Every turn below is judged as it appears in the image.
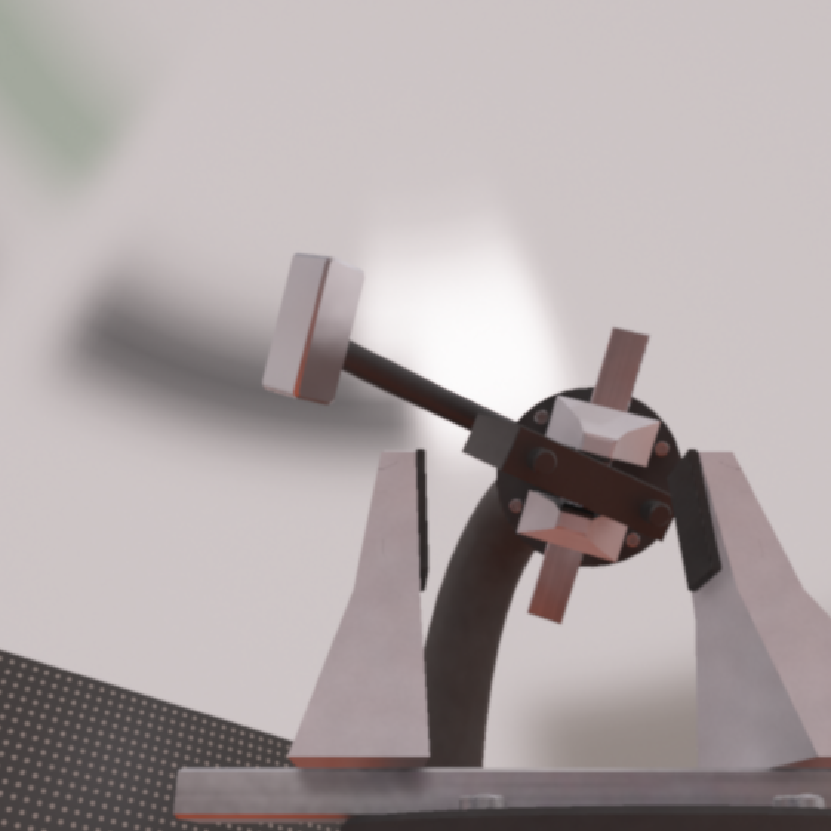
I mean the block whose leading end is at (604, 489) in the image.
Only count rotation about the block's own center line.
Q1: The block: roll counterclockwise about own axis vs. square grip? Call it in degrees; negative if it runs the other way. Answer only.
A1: -9
